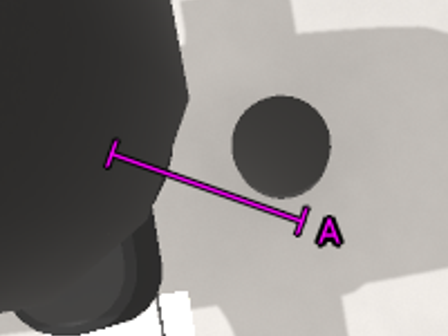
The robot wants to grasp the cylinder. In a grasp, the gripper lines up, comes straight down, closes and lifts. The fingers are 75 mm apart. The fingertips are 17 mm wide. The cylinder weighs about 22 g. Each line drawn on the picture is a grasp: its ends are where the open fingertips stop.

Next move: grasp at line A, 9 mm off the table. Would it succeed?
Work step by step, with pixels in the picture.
Open fingertips: (111, 153) and (301, 221)
Way in: clear.
The fingers overlap it by 16 mm from their tips.
They only catch its edge, so the first finger pushes it aside.
Answer: No
